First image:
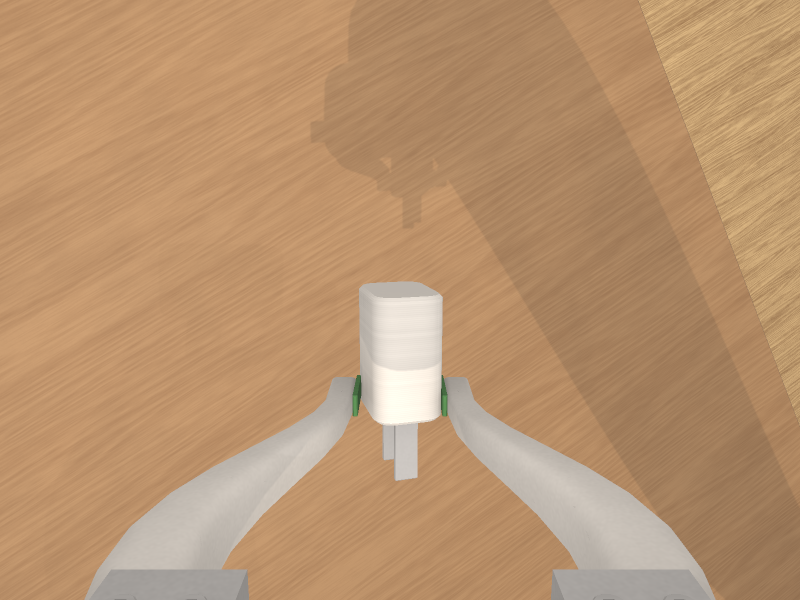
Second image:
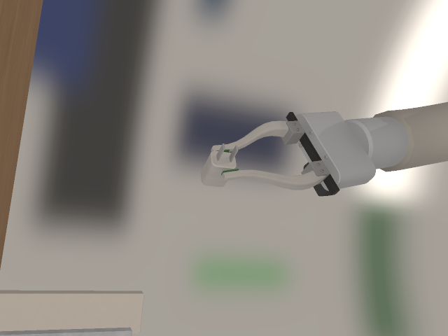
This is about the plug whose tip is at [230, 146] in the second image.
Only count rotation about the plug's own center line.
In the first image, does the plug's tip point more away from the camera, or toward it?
away
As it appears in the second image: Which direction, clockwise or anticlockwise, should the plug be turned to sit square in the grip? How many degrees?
anticlockwise, 16°
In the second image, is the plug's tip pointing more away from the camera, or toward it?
toward
